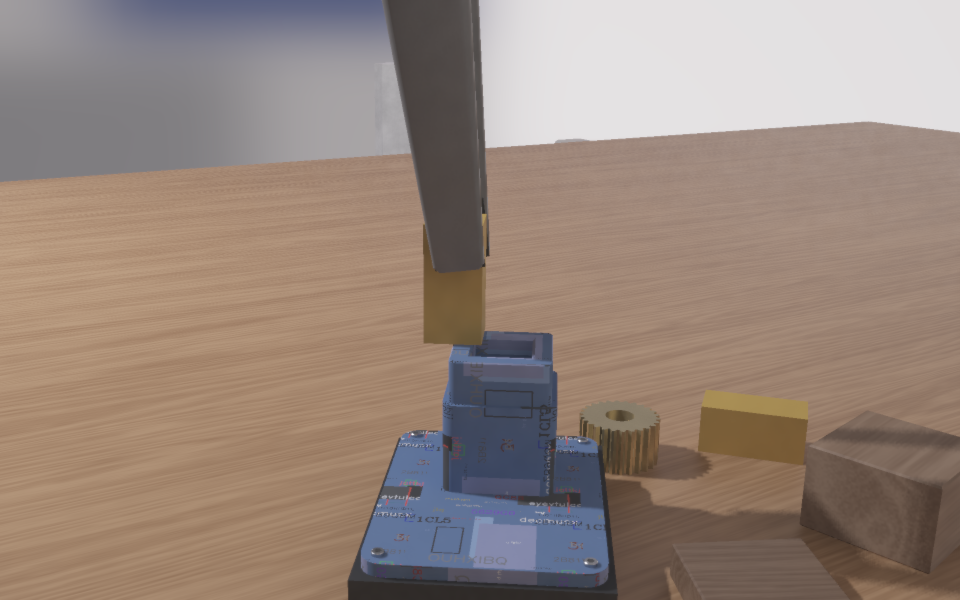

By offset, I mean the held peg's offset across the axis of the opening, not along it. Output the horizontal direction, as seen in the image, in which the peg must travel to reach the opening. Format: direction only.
right
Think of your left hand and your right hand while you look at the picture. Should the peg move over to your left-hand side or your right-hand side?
It should move over to the right-hand side.
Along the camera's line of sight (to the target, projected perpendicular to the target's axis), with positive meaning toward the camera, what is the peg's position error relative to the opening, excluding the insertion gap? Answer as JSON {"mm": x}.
{"mm": -11}
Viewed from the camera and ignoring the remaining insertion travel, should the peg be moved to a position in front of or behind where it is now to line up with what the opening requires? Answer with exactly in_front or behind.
in_front
